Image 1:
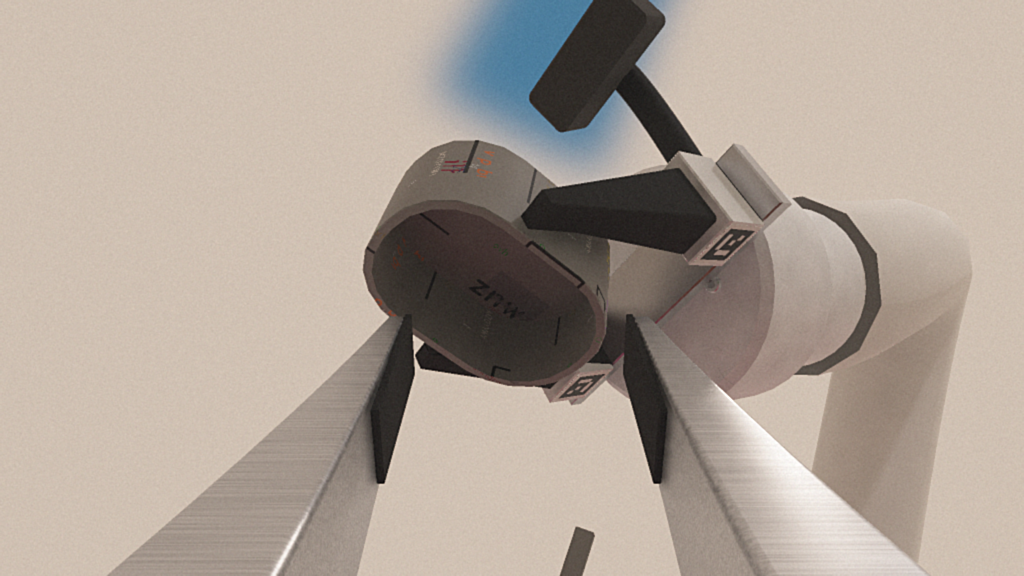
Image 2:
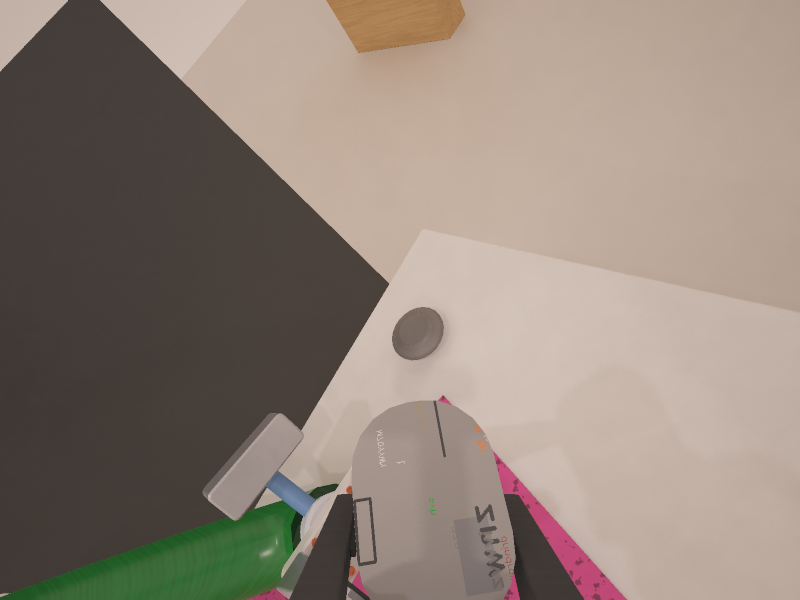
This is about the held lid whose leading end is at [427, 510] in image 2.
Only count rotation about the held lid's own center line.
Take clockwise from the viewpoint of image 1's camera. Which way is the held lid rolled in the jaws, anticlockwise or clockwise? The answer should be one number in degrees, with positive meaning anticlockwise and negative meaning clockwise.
-8
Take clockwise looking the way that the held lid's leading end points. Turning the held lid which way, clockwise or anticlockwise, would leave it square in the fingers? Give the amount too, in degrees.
clockwise, 8 degrees
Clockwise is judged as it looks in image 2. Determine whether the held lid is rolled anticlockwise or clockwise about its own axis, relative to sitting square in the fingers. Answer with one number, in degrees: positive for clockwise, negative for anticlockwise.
-8
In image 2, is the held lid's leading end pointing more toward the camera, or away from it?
away
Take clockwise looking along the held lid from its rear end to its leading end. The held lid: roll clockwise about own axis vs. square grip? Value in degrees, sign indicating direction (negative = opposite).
-8
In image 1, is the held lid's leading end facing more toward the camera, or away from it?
toward
